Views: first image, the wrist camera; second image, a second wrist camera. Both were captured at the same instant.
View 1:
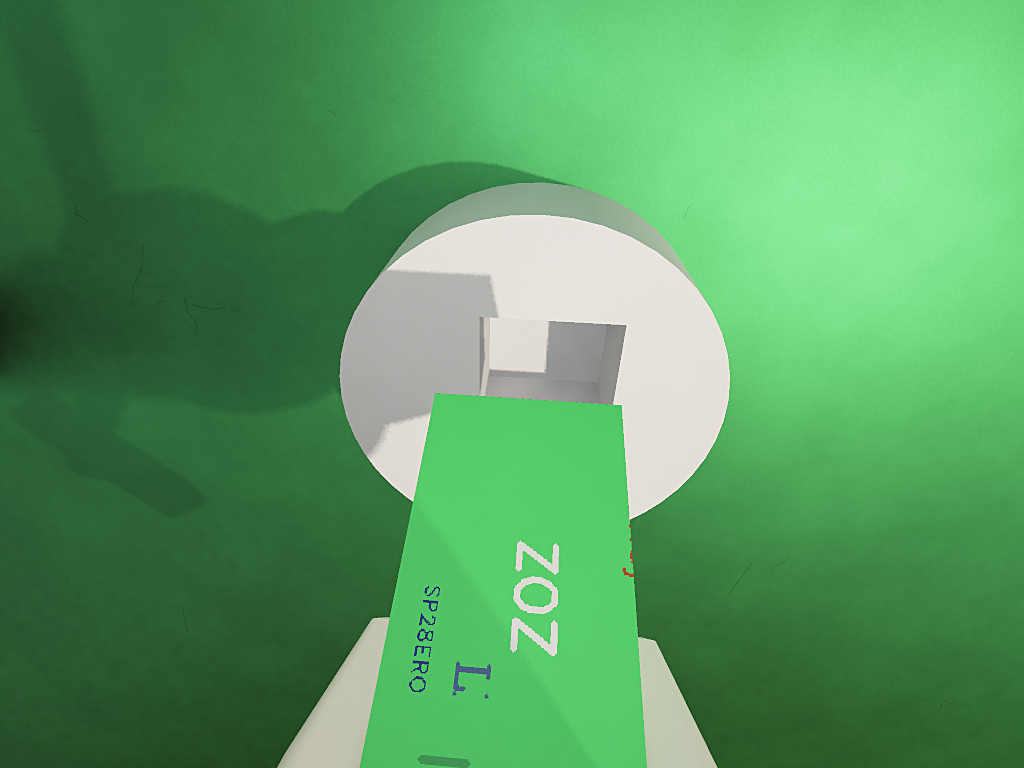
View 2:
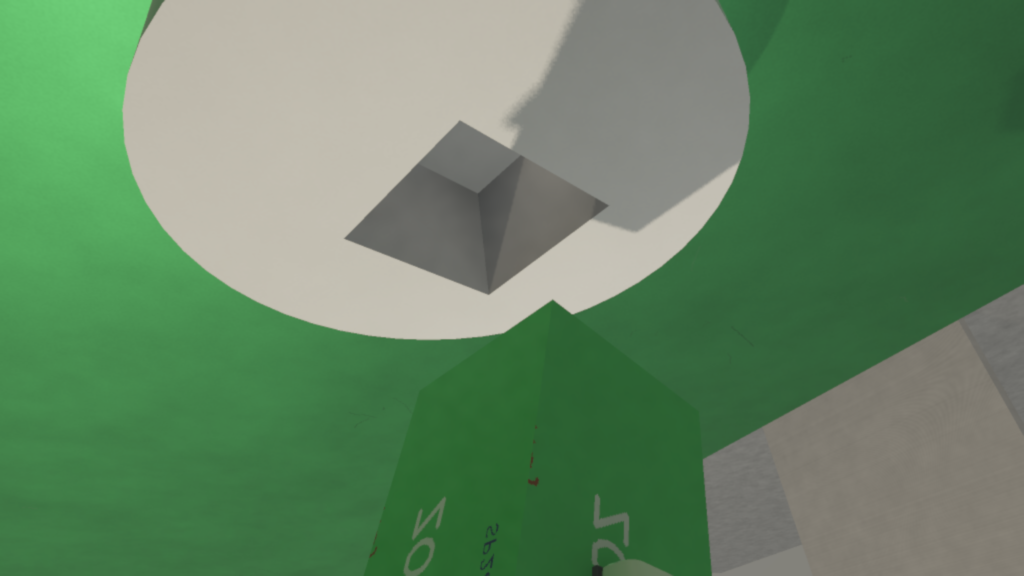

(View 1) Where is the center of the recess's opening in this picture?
(547, 382)

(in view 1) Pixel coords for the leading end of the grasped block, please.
(524, 447)

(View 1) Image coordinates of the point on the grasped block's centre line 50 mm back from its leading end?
(509, 681)

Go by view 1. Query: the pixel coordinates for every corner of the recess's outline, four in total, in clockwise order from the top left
(479, 317), (626, 325), (607, 440), (479, 432)

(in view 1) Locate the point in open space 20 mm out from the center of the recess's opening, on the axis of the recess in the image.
(547, 419)

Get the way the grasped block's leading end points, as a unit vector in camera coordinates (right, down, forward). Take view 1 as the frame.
[0.08, -0.79, 0.61]

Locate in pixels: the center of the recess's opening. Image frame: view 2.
(476, 222)

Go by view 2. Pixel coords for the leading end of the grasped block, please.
(555, 400)

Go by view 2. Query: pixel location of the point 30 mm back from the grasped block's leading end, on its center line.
(538, 542)

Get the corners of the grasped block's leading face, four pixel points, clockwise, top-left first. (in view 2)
(419, 390), (552, 298), (698, 410), (557, 476)

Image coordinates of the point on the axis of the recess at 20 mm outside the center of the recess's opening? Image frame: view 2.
(484, 292)

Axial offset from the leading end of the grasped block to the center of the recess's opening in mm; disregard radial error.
45.8 mm

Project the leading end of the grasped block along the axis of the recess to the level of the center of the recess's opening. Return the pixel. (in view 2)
(527, 224)

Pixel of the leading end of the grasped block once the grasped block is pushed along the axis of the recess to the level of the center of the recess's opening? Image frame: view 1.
(529, 353)

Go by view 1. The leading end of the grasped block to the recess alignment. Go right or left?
Right

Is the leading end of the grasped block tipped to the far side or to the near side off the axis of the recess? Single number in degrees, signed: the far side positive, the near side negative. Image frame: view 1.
-19

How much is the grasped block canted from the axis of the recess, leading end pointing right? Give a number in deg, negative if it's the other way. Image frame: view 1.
1

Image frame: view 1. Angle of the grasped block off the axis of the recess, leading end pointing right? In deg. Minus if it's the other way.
1

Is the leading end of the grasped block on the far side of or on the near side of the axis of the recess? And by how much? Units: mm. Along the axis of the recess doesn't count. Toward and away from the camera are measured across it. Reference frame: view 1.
Near side, 10.7 mm

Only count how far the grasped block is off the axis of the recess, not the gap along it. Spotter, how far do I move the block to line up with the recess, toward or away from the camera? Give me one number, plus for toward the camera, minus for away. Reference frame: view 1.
-10.7 mm

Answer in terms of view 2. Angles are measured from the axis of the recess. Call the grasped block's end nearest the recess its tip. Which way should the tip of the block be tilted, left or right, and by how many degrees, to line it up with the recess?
Left, 13 degrees
